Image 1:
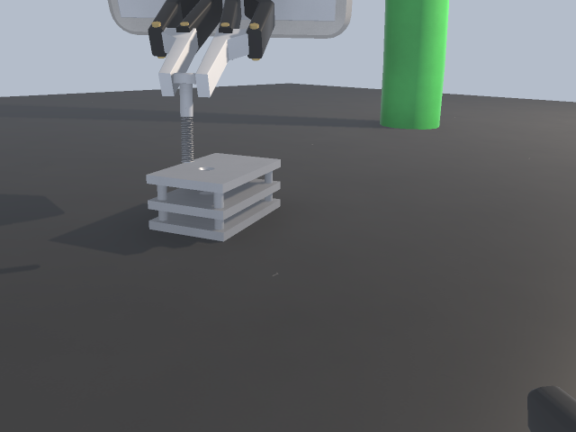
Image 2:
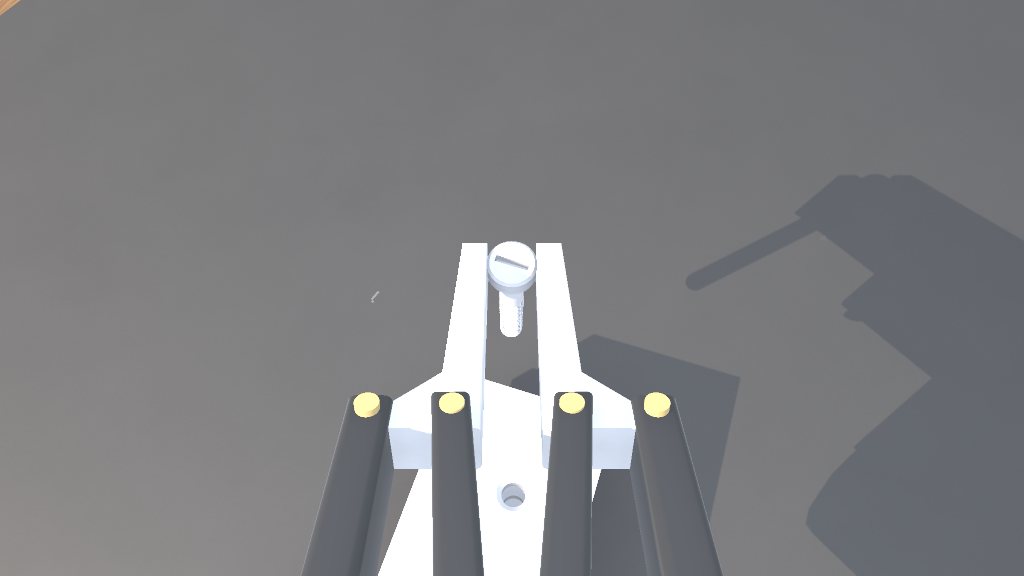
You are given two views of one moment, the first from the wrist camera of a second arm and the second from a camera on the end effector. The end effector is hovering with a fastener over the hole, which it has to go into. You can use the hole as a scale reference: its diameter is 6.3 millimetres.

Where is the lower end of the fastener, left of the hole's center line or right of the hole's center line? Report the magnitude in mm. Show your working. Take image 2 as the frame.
Tip at (511, 327), hole at (513, 493)
Gap along the axis ≈ 12.0 mm
Pushed straight in, it lands at (511, 345)
Its miss has a component of 2.4 px left
Scale that way ≈ 3.71 px/mm
Offset = 2.4 / 3.71 = 0.6 mm
So: Left, 0.6 mm
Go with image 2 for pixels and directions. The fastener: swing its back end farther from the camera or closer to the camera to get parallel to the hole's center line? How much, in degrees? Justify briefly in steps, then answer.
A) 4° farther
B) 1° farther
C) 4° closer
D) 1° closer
If it were straight, the fastener would be seen about 25° from end-on
It's seen about 21° from end-on
Its back end leans 25 - 21 = 4° closer to the camera, so its tip points farther from the camera
So: A
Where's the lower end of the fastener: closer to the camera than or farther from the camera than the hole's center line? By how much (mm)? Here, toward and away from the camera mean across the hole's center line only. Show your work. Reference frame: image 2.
Image 2: tip at (511, 327), hole at (513, 493)
Image 1: tip at (187, 162), hole at (206, 168)
Let g be the gap along the axis, d the offset away from image 2's camera, and s the offset to the right in image 2
s ≈ -0.6 mm
In image 2 it looks 43.3 mm out along the axis: 0.24 g + 0.97 d + 0.01 s = 43.3
In image 1 it looks 3.3 mm out along the axis: 0.98 g - 0.2 d + 0.05 s = 3.3
Solving: g = 11.9 mm, d = 41.7 mm
So: Farther, 41.7 mm
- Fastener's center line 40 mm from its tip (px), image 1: (185, 74)
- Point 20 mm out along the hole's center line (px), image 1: (205, 132)
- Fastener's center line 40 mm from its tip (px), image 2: (512, 263)
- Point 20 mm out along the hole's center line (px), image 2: (513, 473)
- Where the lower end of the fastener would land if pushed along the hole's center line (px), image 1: (188, 186)
